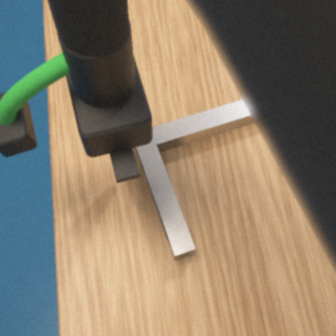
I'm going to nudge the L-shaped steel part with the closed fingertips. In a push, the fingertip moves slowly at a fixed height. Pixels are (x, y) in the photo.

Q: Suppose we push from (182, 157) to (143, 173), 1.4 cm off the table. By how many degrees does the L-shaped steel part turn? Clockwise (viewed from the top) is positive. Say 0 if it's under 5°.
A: 0

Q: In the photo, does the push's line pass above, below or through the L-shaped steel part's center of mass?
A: Through it

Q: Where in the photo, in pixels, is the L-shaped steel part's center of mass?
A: (191, 154)

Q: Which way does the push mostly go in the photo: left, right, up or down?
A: left
